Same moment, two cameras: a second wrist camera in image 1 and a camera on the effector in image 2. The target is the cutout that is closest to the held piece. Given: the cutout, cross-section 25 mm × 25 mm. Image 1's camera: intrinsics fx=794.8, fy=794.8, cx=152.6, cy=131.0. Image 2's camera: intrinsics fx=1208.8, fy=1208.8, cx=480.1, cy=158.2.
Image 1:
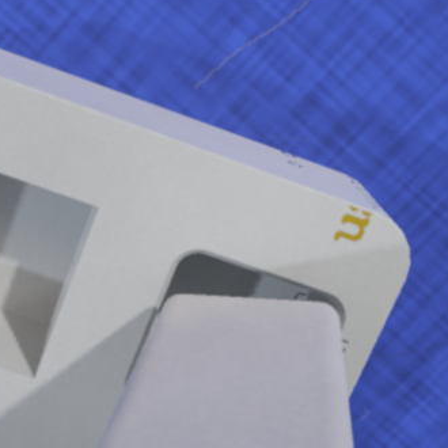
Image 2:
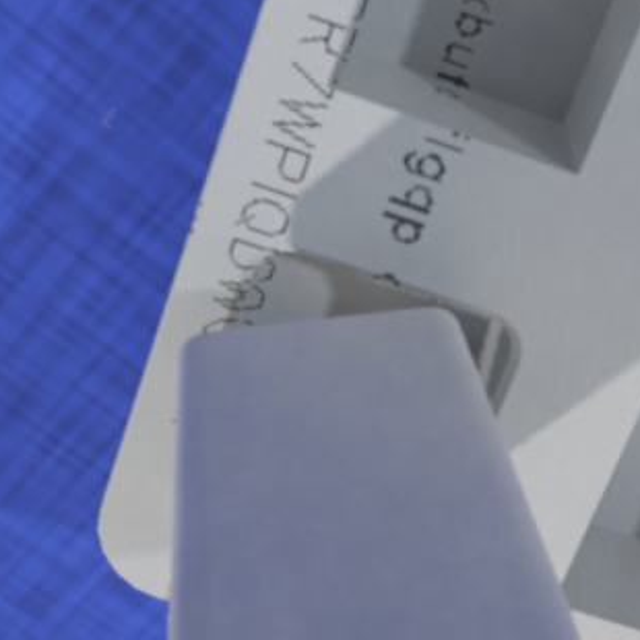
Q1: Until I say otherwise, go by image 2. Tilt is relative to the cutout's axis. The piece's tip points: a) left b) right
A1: a
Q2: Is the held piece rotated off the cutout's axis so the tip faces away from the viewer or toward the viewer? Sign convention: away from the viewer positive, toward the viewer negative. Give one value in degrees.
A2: -2
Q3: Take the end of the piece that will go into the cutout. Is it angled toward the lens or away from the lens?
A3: Toward the lens
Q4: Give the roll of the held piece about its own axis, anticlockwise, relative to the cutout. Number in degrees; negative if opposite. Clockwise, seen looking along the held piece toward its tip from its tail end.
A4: 21
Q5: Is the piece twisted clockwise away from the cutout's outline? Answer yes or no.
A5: No
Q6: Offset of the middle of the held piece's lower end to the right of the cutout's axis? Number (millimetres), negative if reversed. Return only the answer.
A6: -1.7
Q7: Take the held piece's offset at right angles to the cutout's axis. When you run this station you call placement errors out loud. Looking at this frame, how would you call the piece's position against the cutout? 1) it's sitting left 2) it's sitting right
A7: 1
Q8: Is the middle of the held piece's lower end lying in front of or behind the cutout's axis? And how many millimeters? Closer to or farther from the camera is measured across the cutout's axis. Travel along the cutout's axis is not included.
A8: In front, 0.3 mm
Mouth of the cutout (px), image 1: (233, 352)
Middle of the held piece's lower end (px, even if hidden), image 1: (249, 377)
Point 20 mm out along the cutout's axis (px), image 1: (251, 435)
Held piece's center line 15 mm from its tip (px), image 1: (240, 433)
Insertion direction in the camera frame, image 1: [-0.01, -0.23, 0.97]
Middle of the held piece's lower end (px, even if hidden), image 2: (326, 430)
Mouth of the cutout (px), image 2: (350, 404)
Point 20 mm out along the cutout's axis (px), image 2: (327, 531)
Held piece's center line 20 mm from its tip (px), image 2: (351, 585)
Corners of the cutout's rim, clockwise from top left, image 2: (262, 245), (522, 332), (430, 551), (183, 475)
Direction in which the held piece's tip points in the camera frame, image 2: [-0.21, -0.37, 0.91]
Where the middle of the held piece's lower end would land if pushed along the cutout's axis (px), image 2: (332, 398)
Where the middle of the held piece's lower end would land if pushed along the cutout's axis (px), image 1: (244, 356)
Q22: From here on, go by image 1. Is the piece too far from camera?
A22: Yes
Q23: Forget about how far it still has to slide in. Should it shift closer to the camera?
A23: Yes
